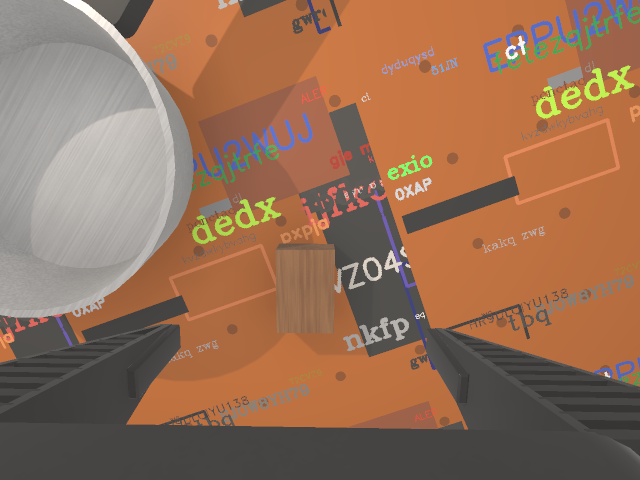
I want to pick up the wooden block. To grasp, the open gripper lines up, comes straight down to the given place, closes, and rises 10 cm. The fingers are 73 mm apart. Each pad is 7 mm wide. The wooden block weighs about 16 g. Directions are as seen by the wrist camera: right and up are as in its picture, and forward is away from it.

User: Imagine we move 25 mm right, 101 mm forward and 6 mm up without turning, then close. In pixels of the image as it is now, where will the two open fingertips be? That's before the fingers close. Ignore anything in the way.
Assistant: (291, 279) and (419, 280)

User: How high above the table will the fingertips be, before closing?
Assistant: 6 mm

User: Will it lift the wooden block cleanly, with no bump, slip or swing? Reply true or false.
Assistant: false

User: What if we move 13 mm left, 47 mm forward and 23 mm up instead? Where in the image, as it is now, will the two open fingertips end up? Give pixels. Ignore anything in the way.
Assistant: (191, 252) and (363, 255)

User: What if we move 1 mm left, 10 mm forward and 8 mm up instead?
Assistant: (187, 302) and (412, 306)

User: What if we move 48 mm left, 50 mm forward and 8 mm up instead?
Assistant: (113, 287) and (282, 289)

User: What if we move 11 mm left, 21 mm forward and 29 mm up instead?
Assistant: (172, 239) and (378, 242)
